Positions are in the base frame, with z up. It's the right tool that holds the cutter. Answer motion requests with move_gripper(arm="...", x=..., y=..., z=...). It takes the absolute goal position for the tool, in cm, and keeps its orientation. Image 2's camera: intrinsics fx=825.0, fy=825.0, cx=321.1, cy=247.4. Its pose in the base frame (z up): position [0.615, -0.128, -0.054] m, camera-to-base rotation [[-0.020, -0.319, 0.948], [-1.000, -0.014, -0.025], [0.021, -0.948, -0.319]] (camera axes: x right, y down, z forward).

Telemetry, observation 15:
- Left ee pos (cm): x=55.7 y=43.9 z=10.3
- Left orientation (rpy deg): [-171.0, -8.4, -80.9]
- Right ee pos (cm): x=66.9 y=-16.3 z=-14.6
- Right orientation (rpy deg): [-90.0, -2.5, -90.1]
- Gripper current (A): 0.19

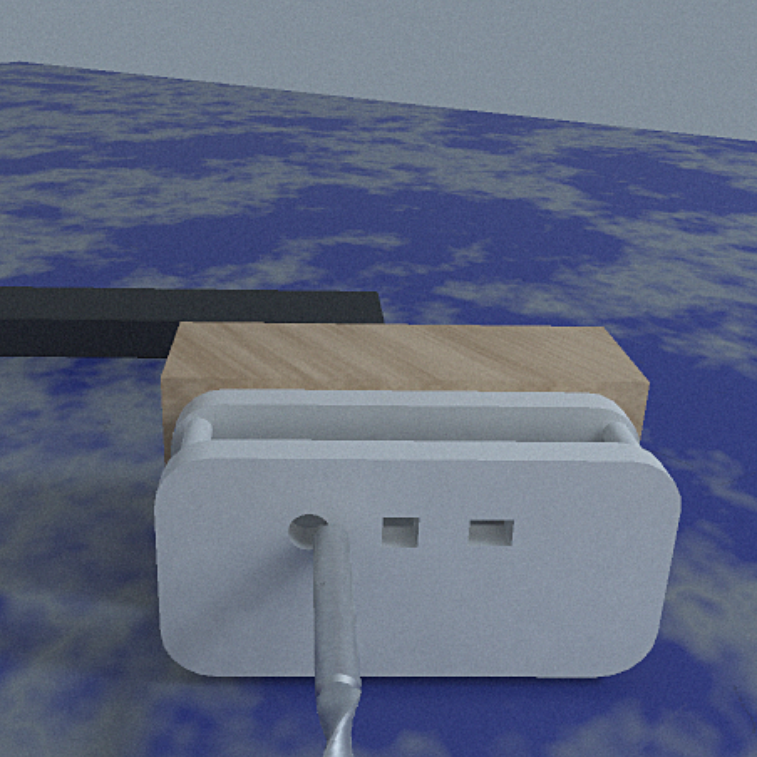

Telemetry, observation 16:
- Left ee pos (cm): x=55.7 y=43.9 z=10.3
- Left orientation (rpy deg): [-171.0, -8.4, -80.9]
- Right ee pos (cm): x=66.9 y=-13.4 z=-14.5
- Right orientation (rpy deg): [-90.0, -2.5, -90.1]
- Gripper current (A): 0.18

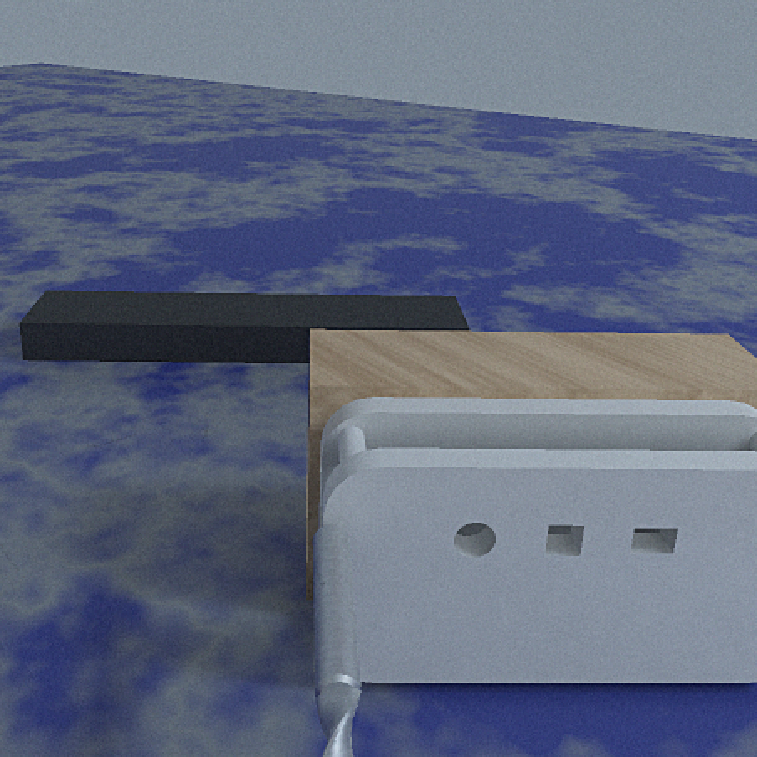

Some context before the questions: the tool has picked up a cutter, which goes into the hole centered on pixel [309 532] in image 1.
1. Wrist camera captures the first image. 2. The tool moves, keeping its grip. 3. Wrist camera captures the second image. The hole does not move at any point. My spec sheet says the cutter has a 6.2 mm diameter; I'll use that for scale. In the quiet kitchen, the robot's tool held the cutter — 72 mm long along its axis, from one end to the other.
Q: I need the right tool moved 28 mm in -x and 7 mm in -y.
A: move_gripper(arm="right", x=64.1, y=-14.1, z=-14.5)
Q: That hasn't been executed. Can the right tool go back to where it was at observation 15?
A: move_gripper(arm="right", x=66.9, y=-16.3, z=-14.6)
